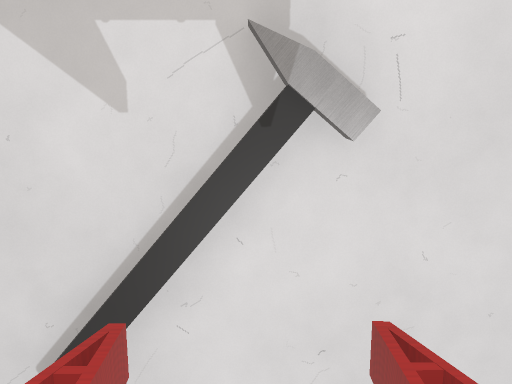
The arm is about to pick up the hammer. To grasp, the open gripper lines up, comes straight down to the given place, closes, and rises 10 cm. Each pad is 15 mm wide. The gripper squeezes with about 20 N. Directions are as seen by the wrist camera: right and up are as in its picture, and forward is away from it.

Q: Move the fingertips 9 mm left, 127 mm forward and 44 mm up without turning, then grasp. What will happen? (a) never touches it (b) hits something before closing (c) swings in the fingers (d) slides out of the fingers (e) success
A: e
